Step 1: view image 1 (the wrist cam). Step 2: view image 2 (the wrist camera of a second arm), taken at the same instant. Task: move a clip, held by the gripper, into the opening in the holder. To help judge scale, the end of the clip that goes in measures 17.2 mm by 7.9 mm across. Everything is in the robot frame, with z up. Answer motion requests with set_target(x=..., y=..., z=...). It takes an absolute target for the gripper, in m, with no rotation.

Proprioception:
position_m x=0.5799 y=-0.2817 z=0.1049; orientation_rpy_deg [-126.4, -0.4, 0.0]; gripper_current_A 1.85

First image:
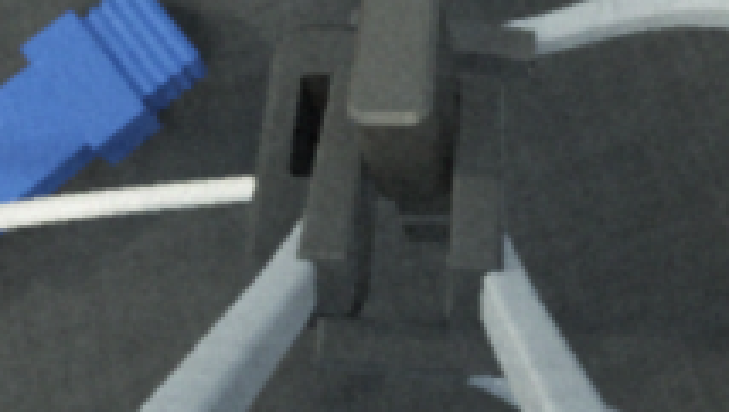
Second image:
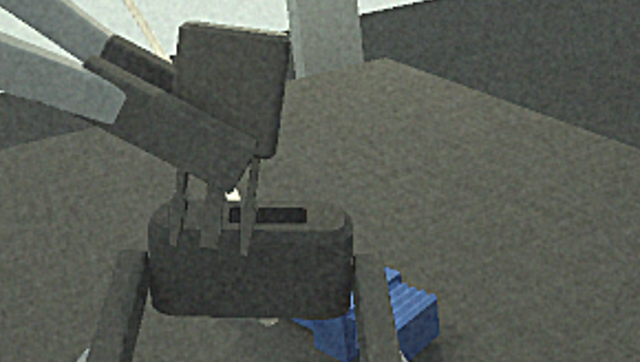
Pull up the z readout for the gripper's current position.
0.1049
